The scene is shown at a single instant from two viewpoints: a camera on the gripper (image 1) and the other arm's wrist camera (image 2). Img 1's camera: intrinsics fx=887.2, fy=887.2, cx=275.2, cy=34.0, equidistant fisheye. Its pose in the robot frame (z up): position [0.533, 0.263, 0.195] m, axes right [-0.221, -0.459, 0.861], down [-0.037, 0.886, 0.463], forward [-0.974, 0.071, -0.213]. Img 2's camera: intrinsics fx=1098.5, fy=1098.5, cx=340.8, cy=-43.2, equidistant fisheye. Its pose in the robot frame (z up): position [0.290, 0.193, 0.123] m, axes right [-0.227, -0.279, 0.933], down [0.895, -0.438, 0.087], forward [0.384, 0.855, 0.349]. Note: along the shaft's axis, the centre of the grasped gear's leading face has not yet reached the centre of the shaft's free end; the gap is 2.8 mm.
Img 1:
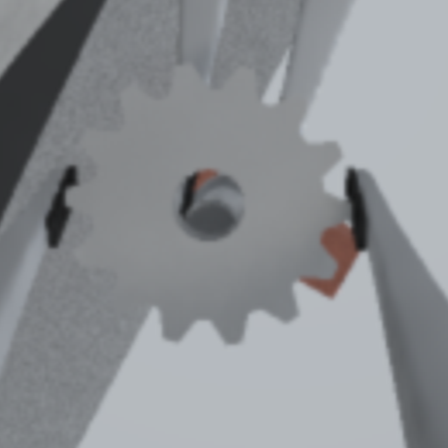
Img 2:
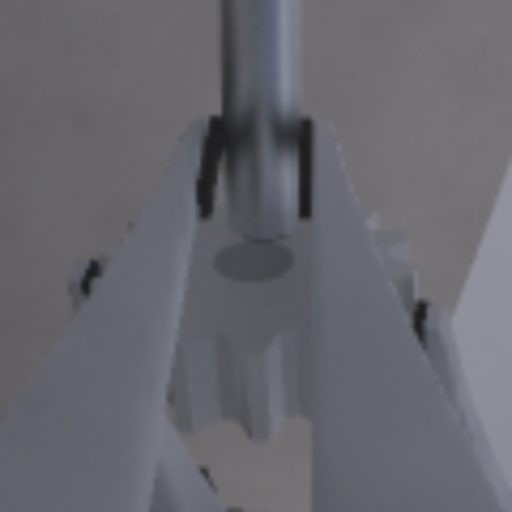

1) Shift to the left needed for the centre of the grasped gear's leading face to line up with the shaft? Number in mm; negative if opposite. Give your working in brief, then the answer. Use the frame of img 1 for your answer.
Leading end at (210, 201), shaft at (211, 229)
Gap along the axis ≈ 2.8 mm
Pushed straight on, it lands at (210, 200)
Its miss has a component of 0.6 px to the left
Scale that way ≈ 5.69 px/mm
Offset = 0.6 / 5.69 = 0.1 mm
Answer: -0.1

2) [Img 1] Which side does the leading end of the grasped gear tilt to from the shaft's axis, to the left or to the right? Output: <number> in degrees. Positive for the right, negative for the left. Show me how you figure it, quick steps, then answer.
Leading end at (210, 201)
10 mm back along its center line: (208, 204)
If it were straight, that would be at (206, 204)
The difference has a component of 2.0 px to the right
At about 6.19 px/mm, that's 2.0 / 6.19 = 0.3 mm
Its back end leans asin(0.3 / 10) = 2° that way, so its leading end points to the left
Answer: -2

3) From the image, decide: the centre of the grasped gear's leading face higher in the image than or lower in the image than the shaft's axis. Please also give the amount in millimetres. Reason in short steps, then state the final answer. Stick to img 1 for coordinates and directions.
Leading end at (210, 201), shaft at (211, 229)
Gap along the axis ≈ 2.8 mm
Pushed straight on, it lands at (210, 200)
Its miss has a component of 29.5 px toward the top of the picture
Scale that way ≈ 5.64 px/mm
Offset = 29.5 / 5.64 = 5.2 mm
Answer: Higher, 5.2 mm
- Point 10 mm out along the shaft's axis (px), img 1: (208, 235)
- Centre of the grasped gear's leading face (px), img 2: (253, 260)
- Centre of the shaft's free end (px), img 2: (263, 225)
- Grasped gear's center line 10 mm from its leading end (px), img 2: (257, 320)
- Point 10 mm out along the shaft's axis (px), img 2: (265, 284)
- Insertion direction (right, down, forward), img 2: [0.01, -0.97, -0.26]
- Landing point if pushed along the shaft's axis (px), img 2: (253, 243)

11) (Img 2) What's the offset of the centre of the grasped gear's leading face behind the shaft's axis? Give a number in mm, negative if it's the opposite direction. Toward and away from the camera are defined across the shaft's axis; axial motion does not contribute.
-5.0
